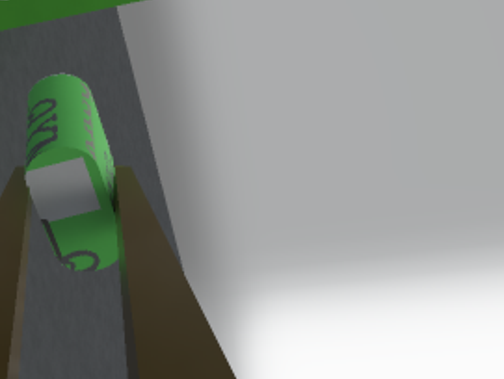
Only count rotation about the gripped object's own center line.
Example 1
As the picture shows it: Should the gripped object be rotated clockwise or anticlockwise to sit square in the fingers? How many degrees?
Clockwise, 17 degrees

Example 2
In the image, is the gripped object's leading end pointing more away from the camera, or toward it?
Away

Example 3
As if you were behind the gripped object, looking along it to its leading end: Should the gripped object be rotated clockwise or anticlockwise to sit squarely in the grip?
Clockwise

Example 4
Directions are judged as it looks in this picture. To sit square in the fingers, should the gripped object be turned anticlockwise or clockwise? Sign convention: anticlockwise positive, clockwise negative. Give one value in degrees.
-17

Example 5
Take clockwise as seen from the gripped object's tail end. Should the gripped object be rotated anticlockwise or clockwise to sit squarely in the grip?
Clockwise
